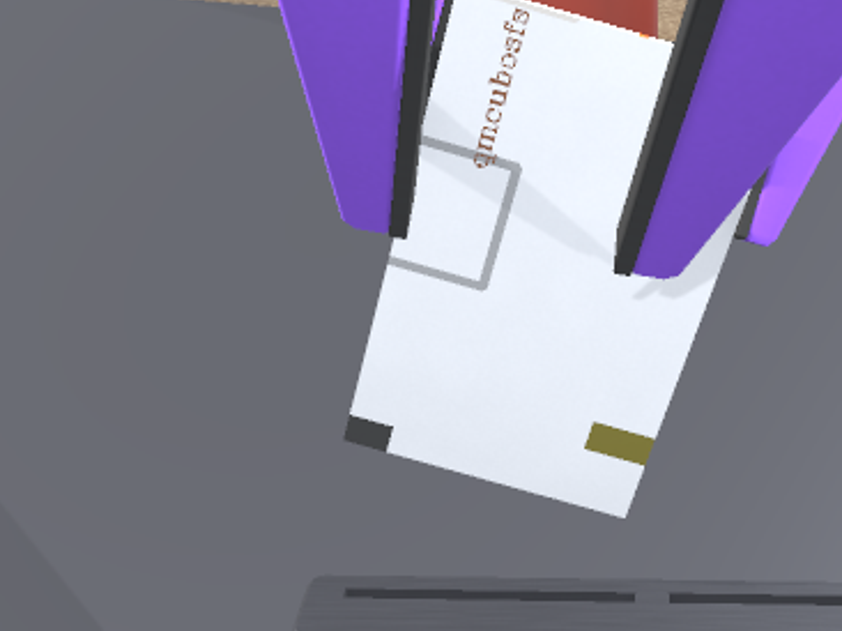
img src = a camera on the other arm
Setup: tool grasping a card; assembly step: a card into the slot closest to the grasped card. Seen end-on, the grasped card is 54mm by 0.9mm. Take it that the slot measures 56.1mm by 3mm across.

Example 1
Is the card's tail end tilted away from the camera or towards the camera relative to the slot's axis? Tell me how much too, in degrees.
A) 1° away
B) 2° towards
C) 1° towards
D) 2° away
B

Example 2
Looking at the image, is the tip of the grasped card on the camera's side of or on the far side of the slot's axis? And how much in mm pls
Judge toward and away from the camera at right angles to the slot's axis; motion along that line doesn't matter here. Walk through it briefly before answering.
Tip at (484, 478), slot at (488, 595)
Gap along the axis ≈ 24.4 mm
Pushed straight in, it lands at (491, 586)
Its miss has a component of 8.9 px away from the camera
Scale that way ≈ 3.1 px/mm
Offset = 8.9 / 3.1 = 2.9 mm
Answer: 2.9 mm to the far side

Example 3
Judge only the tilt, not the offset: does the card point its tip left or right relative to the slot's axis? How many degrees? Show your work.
Tip at (484, 478)
50 mm back along its center line: (561, 237)
If it were straight, that would be at (469, 225)
The difference has a component of 90.9 px right
At about 5.97 px/mm, that's 90.9 / 5.97 = 15.2 mm
Its tail end leans asin(15.2 / 50) = 18° that way, so its tip points left
Answer: 18° left
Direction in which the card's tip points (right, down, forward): [-0.26, 0.83, 0.49]
